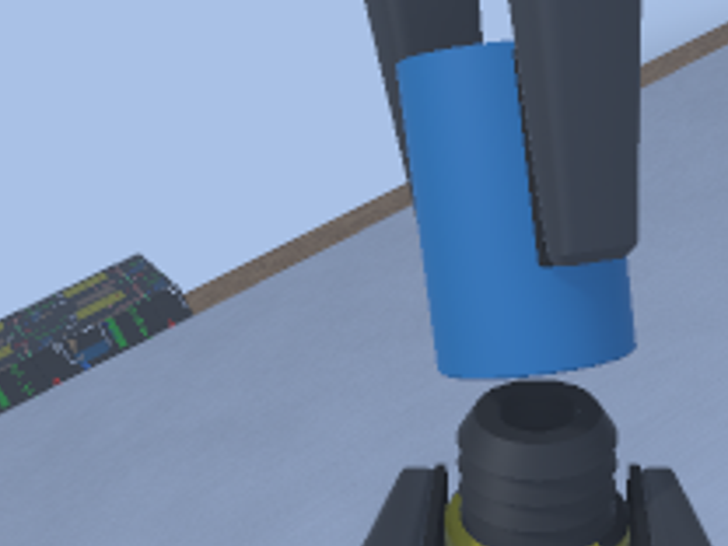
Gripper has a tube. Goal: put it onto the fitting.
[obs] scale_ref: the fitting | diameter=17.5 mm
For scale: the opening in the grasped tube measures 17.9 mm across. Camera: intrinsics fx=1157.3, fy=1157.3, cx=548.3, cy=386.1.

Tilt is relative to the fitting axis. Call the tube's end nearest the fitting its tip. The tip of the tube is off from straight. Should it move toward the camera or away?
away
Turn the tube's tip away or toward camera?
away
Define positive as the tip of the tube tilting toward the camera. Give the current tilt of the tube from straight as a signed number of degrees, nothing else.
19
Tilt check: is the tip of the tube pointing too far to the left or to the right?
right
